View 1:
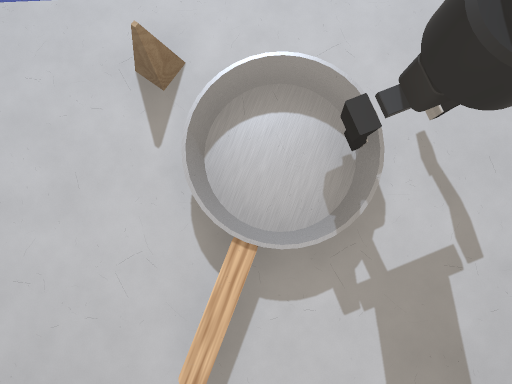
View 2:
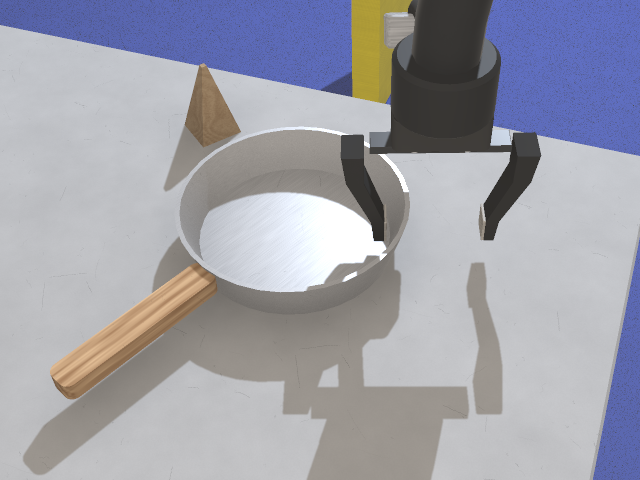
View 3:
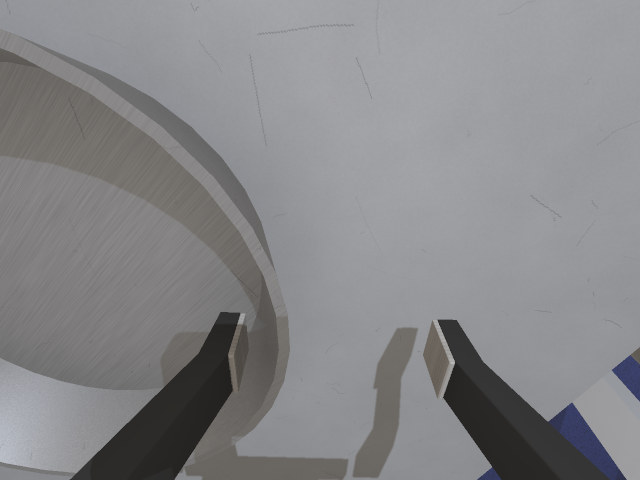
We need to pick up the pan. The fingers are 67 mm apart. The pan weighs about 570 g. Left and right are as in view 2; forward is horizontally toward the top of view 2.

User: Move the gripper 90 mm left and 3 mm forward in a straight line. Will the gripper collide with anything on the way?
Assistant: Yes
